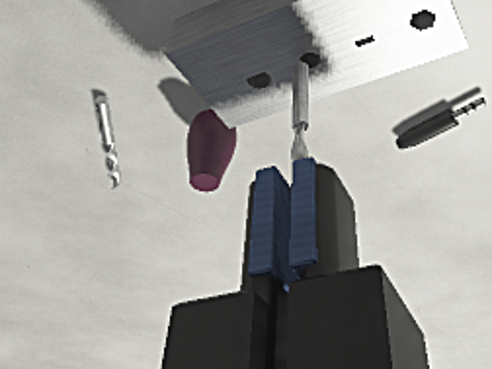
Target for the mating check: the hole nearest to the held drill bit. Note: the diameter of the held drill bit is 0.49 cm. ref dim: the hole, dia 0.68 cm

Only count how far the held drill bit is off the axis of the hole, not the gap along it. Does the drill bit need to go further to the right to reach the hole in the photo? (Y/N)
Y
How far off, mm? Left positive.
3.0 mm
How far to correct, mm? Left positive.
-3.0 mm
